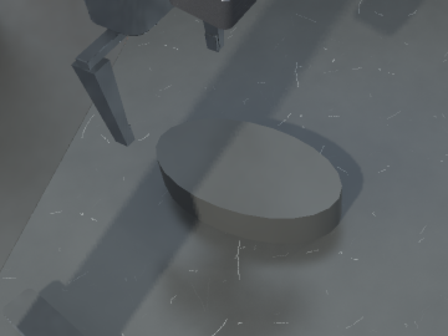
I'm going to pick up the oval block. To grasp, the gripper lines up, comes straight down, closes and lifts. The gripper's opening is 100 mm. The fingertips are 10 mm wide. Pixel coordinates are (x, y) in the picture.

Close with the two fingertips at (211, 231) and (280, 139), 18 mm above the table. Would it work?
Yes.
